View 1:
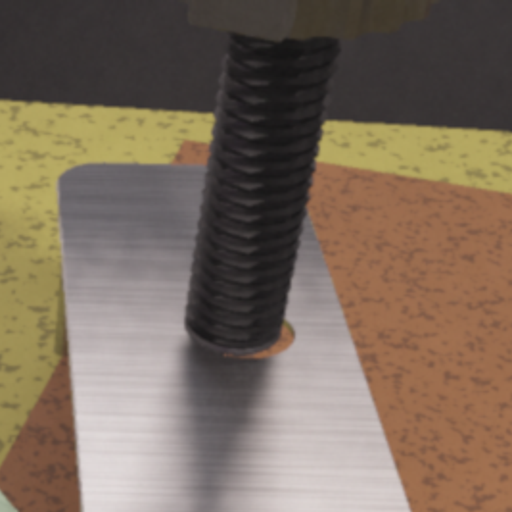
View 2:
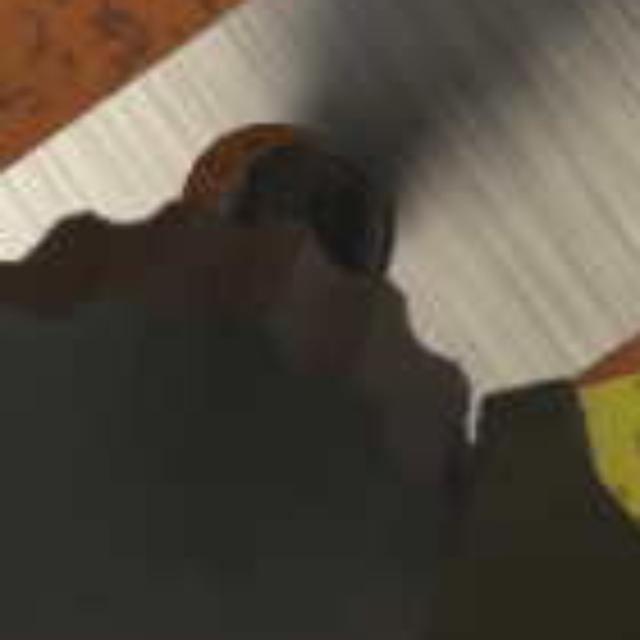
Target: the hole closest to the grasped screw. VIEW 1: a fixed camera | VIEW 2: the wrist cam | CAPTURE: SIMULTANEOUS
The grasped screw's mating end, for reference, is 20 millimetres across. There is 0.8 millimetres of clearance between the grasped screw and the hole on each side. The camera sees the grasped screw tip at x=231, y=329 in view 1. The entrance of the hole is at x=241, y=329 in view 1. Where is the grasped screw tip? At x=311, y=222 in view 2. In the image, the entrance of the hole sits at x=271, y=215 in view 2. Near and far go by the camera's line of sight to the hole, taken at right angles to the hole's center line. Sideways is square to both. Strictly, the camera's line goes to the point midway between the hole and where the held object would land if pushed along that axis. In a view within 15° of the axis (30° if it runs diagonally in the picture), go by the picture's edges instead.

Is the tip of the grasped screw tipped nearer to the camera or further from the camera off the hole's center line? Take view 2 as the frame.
Further
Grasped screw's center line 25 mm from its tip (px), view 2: x=275, y=302
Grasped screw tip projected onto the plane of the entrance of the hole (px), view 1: x=229, y=340
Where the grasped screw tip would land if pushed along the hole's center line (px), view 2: x=315, y=214
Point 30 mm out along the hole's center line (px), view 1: x=264, y=191
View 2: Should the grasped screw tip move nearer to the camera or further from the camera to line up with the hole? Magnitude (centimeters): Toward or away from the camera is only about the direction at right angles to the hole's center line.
0.27 cm further
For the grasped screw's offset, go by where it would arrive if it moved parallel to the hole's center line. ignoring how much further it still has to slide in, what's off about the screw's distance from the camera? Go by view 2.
it's too close
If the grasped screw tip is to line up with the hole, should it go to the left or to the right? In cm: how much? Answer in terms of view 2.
0.43 cm left
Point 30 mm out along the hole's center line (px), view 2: x=205, y=322
